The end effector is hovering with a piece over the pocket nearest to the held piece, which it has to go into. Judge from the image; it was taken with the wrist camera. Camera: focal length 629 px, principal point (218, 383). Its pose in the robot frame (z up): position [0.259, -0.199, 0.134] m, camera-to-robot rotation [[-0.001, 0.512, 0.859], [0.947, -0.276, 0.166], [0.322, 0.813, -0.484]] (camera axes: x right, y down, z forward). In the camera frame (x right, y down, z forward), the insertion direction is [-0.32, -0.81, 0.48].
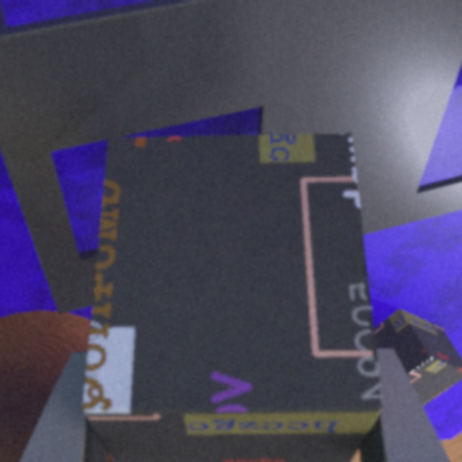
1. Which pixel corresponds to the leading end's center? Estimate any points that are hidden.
(230, 188)
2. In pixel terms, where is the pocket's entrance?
(165, 188)
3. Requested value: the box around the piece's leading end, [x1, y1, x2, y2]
[112, 133, 347, 234]
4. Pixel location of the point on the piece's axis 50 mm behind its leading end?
(232, 440)
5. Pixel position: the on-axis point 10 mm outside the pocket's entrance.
(179, 219)
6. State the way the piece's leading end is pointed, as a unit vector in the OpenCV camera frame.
[0.00, -0.91, 0.41]
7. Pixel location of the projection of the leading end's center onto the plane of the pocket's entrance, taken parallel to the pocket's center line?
(196, 122)
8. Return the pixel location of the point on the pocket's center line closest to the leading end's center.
(193, 254)
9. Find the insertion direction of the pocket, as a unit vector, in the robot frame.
[0.00, 0.00, -1.00]
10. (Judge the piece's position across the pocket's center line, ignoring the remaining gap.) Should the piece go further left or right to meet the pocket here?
left
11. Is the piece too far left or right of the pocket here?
right
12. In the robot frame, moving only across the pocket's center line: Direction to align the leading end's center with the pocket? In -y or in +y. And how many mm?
-y, 7.6 mm
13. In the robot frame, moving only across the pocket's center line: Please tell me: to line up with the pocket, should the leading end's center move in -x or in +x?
+x
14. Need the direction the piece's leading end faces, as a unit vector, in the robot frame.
[-0.12, 0.32, -0.94]
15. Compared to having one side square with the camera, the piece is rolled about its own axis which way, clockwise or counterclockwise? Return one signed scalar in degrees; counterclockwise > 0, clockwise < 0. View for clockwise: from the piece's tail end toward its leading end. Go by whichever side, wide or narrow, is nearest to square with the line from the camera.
0
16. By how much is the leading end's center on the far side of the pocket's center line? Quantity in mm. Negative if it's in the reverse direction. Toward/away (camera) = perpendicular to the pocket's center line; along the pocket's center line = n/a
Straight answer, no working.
-12.3
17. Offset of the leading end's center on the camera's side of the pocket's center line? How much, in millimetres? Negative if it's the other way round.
12.3
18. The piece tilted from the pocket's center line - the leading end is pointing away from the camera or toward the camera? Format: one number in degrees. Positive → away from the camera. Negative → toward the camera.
-1
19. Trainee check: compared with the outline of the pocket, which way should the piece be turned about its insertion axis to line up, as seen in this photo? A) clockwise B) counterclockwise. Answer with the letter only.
A
